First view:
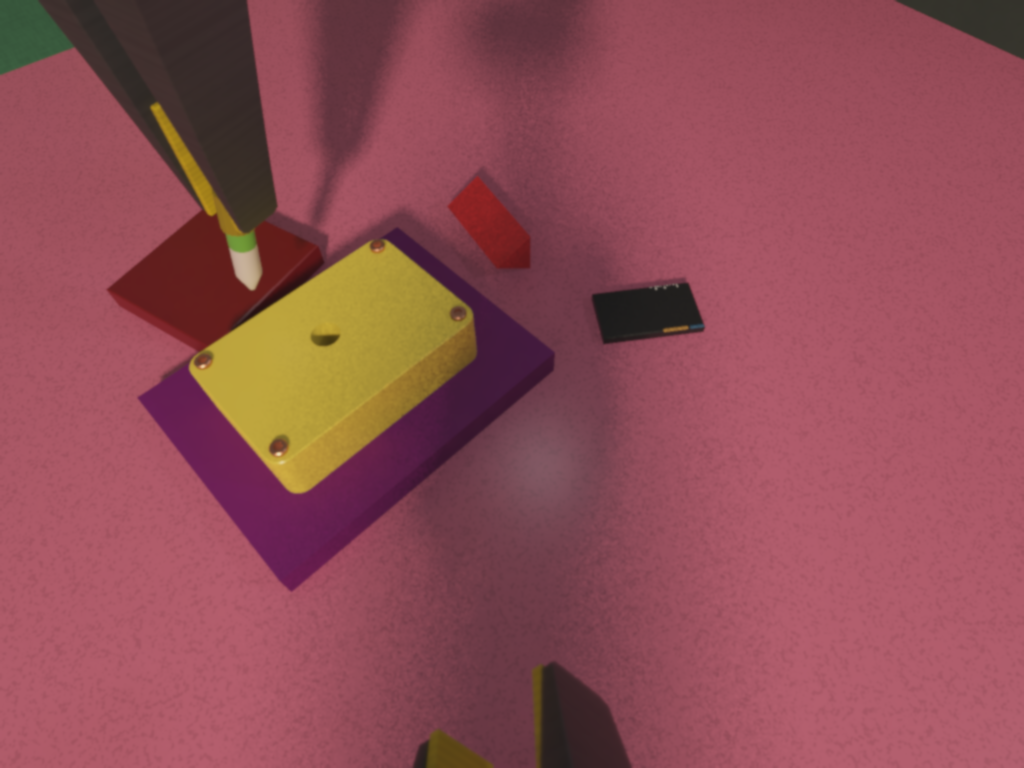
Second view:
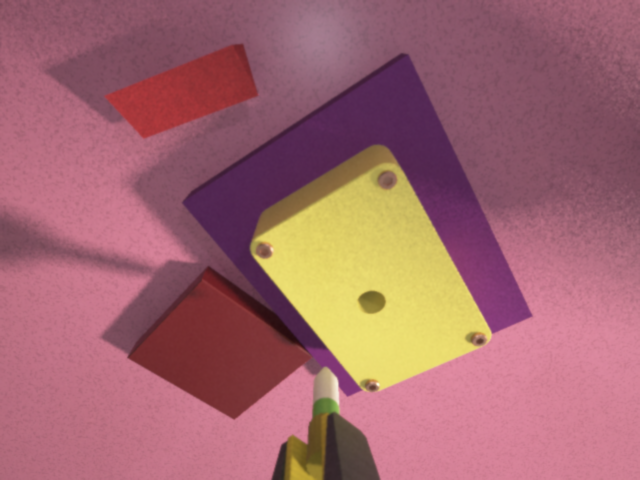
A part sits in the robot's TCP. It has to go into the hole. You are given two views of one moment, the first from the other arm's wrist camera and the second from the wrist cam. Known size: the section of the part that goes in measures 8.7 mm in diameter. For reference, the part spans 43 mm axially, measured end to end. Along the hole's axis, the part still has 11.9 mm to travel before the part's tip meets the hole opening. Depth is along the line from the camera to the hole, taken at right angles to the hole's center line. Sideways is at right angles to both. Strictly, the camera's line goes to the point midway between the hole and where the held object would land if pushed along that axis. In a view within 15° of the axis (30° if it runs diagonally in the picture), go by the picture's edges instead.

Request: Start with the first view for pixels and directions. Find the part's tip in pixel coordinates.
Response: x=252, y=287
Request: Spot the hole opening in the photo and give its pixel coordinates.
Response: x=325, y=334
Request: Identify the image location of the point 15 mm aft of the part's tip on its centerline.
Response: x=245, y=257
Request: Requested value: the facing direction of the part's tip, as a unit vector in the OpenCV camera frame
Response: [-0.15, 0.57, 0.81]
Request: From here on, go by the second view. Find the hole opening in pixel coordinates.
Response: x=371, y=302
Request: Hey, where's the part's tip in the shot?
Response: x=325, y=369
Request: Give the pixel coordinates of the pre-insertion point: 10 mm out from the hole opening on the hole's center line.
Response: x=374, y=319
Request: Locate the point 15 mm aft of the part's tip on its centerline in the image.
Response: x=325, y=396
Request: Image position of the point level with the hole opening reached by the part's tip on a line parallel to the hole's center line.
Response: x=325, y=347
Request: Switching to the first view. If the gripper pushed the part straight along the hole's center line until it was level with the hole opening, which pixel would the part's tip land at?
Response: x=263, y=308
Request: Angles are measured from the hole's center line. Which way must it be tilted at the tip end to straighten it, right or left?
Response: right
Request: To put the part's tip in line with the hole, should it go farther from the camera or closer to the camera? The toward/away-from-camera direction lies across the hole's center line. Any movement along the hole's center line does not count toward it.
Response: Closer
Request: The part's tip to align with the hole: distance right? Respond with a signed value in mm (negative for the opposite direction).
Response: 16.0
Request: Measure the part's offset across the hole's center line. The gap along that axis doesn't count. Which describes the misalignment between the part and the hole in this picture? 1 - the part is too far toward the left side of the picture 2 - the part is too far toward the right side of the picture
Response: 1
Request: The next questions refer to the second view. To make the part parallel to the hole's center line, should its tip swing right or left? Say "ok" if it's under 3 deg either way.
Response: ok
